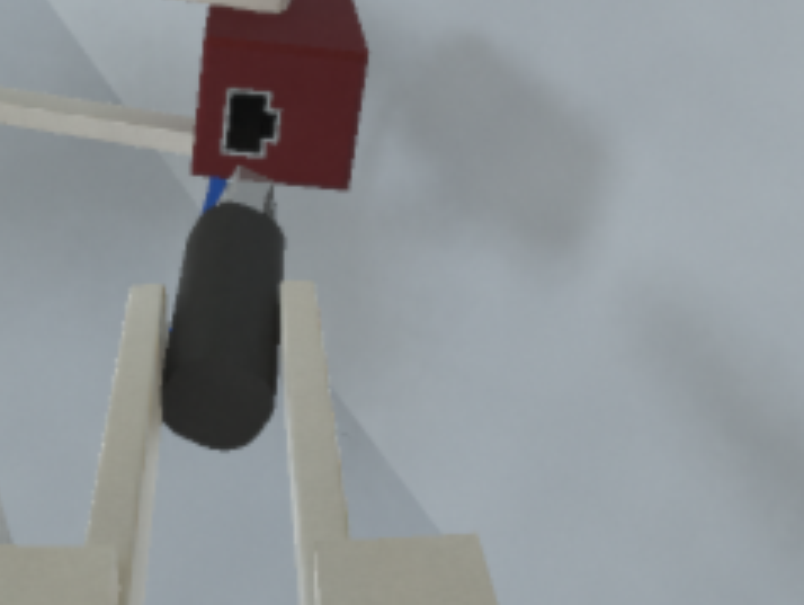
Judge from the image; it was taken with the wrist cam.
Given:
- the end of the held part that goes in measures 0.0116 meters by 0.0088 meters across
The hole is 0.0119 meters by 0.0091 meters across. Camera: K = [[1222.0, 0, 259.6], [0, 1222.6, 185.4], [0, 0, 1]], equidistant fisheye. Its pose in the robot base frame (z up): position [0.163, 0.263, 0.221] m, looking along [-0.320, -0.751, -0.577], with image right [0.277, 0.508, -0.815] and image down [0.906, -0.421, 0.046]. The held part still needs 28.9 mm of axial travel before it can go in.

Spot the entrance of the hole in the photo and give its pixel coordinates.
(246, 123)
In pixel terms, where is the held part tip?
(241, 198)
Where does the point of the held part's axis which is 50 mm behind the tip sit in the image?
(219, 374)
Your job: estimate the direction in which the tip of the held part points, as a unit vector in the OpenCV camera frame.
[0.04, -0.47, 0.88]
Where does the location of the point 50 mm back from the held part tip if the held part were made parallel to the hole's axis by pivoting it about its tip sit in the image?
(235, 345)
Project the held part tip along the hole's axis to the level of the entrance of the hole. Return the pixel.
(243, 139)
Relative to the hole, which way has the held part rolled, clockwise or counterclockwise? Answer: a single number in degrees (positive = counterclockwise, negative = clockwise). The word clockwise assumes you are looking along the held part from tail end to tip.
-22
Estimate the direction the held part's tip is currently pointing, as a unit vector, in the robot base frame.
[-0.69, -0.44, -0.57]
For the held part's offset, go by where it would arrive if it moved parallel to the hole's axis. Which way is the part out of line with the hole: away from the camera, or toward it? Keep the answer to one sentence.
It is out of line away from the camera.
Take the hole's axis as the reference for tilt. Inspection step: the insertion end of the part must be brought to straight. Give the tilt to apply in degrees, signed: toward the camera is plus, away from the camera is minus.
-5°
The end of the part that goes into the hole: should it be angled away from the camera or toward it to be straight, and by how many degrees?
Away from the camera, 5°
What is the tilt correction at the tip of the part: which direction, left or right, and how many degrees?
Left, 2°
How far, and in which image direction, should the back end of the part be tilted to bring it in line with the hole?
2° to the right
